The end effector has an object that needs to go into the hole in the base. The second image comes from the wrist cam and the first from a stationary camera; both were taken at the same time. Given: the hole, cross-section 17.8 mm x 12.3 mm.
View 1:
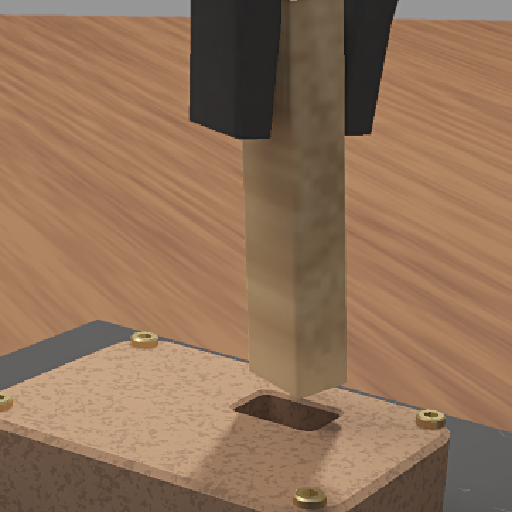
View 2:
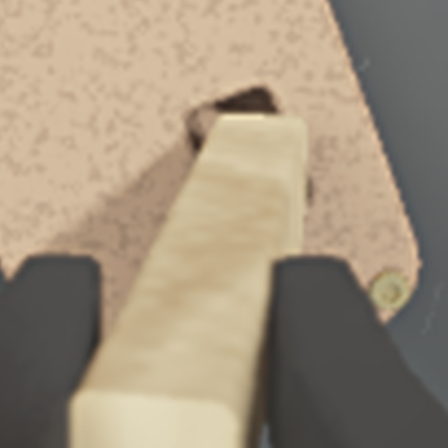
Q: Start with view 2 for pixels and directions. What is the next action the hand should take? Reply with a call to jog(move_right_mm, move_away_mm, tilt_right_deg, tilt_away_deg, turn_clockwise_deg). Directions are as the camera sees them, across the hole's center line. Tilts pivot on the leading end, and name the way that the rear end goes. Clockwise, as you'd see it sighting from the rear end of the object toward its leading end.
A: jog(-1.5, -0.5, 7, 0, -22)
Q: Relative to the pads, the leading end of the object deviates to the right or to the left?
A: right
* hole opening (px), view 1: (286, 409)
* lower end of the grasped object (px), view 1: (297, 375)
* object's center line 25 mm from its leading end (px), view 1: (295, 251)
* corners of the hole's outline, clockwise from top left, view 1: (229, 407), (264, 389), (343, 411), (310, 431)
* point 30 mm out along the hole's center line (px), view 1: (298, 257)
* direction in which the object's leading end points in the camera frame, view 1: [-0.02, 0.94, 0.33]
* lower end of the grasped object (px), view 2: (259, 179)
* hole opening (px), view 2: (247, 160)
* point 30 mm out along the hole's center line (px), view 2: (248, 241)
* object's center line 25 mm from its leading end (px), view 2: (236, 252)
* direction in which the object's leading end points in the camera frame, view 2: [0.18, -0.30, 0.94]
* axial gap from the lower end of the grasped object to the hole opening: 6.8 mm
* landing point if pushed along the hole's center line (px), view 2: (259, 163)
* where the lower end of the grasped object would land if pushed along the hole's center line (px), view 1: (294, 409)
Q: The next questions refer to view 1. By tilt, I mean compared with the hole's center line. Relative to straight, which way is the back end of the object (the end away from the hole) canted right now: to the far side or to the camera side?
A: Camera side
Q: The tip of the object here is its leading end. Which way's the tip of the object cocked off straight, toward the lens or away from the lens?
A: Away
